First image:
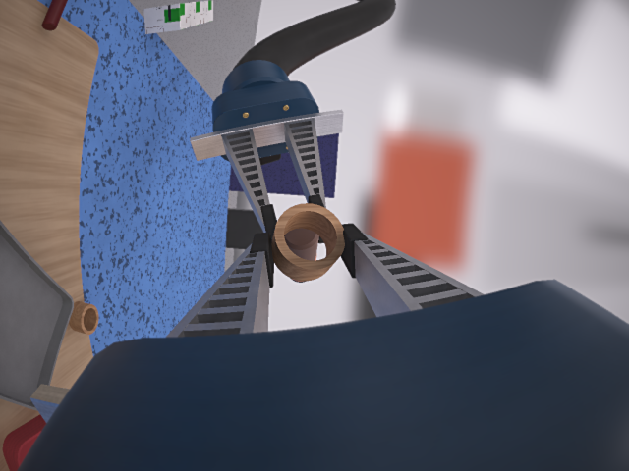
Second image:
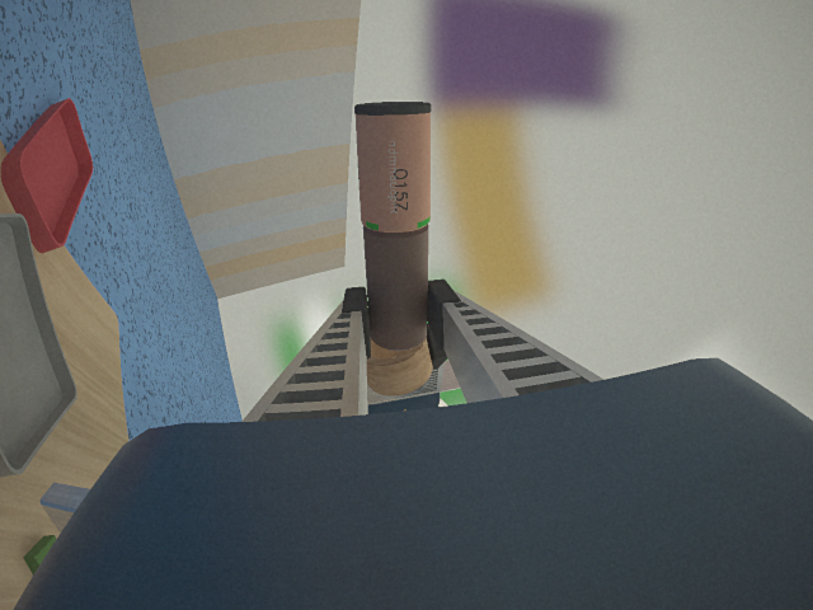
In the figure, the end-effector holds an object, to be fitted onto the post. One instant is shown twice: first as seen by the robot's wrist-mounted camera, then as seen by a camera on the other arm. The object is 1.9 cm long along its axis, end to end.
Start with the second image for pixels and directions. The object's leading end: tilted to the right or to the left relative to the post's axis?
left
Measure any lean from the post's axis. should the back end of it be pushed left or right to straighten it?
left
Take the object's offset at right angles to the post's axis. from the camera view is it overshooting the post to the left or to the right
to the left
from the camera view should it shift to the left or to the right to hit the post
to the right
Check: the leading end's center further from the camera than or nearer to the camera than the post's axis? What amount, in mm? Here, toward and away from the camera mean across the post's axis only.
further, 16.8 mm
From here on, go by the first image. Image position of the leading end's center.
(302, 250)
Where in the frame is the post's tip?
(300, 230)
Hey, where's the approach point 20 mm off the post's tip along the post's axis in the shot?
(299, 216)
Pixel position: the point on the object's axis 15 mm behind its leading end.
(308, 238)
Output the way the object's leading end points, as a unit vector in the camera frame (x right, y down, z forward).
[-0.20, 0.42, 0.88]
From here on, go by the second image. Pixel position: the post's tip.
(398, 336)
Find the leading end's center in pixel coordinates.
(390, 341)
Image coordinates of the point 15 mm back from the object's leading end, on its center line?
(397, 365)
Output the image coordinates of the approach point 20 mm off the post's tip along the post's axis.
(399, 372)
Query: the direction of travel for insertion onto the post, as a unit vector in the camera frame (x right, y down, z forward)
[-0.02, -0.86, -0.51]
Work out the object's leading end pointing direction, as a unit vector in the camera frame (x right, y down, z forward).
[-0.22, -0.84, -0.50]
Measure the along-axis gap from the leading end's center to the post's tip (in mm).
15.1 mm
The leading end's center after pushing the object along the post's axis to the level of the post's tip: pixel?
(389, 314)
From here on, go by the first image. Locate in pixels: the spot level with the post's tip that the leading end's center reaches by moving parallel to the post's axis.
(302, 258)
